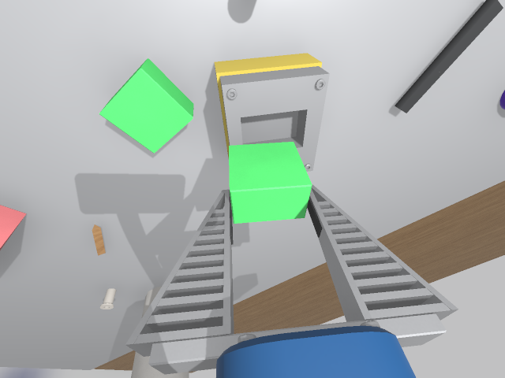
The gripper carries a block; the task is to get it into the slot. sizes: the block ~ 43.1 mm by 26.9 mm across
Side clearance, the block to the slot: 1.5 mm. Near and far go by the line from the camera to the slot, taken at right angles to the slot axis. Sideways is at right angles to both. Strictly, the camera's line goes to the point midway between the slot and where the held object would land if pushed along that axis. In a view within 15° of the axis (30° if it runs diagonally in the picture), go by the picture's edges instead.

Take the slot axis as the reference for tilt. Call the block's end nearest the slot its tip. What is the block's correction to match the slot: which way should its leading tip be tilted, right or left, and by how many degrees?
Left, 4 degrees
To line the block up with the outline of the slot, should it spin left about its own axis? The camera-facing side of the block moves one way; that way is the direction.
Yes
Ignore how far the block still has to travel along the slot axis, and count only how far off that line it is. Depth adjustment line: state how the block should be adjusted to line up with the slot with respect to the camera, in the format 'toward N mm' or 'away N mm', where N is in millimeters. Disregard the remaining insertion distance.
toward 6.7 mm
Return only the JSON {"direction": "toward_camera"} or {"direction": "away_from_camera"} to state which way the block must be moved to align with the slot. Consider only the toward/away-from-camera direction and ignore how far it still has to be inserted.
{"direction": "toward_camera"}
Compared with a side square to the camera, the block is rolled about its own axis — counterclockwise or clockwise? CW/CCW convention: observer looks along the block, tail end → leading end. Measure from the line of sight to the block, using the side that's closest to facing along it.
Clockwise
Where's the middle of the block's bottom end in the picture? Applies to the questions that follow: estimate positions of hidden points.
[261, 159]
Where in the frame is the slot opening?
[274, 133]
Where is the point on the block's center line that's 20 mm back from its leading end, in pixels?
[264, 177]
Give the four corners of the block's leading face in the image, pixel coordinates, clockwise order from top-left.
[229, 145], [292, 142], [288, 172], [232, 175]
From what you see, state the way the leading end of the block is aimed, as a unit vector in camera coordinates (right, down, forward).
[-0.09, -0.67, 0.73]
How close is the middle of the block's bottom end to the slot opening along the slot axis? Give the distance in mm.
13.7 mm
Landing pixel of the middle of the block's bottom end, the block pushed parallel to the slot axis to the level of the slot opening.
[257, 149]
